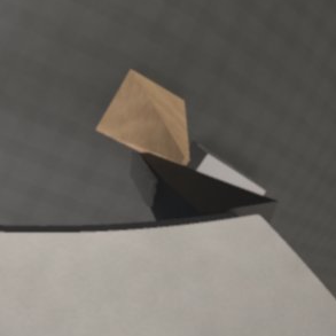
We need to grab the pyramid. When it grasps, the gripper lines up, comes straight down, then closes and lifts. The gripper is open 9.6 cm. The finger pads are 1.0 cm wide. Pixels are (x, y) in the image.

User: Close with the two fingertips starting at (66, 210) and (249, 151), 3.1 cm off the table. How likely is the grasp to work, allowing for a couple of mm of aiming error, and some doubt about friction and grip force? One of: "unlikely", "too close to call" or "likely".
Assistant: unlikely
